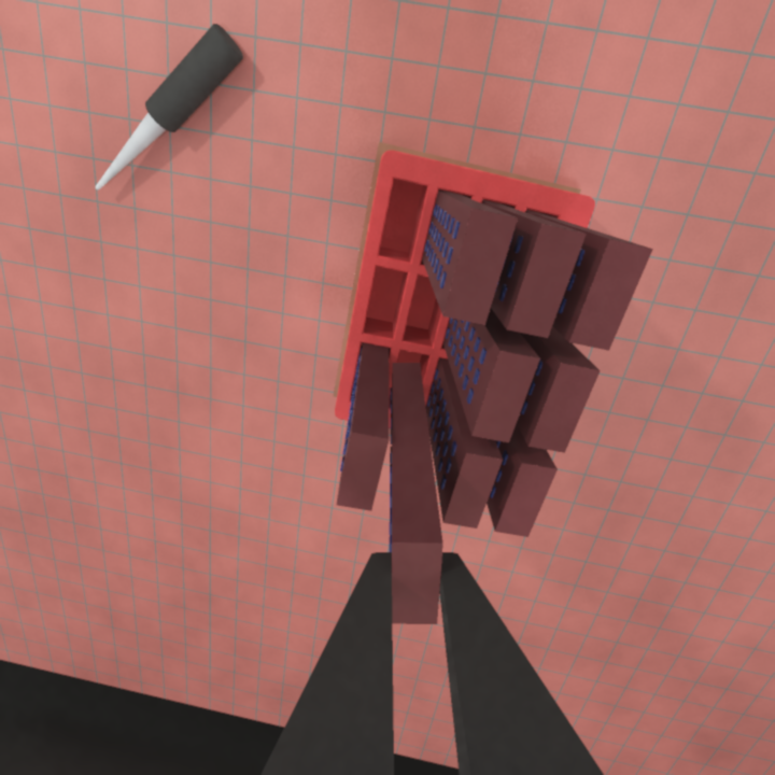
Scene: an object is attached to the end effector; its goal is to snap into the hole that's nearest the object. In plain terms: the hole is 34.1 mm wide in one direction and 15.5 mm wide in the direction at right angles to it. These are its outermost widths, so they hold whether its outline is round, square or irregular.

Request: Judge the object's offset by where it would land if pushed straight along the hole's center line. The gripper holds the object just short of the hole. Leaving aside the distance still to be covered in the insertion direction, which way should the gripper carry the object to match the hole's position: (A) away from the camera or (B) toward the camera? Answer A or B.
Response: A
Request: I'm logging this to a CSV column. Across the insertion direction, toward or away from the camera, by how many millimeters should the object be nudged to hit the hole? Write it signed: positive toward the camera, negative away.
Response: -2.4
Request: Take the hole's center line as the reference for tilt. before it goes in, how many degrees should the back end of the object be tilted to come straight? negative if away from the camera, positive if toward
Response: +2°
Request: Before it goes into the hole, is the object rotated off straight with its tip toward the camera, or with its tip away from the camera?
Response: It's rotated with its tip toward the camera.
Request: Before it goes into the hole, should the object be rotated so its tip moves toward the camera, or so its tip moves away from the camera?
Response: It should be rotated so its tip moves away from the camera.
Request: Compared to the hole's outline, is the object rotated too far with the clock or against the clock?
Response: against
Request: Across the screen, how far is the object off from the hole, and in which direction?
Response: 1.7 mm to the left
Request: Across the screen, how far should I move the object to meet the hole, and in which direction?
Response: 1.7 mm to the right
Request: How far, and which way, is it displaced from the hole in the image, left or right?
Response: 1.7 mm left
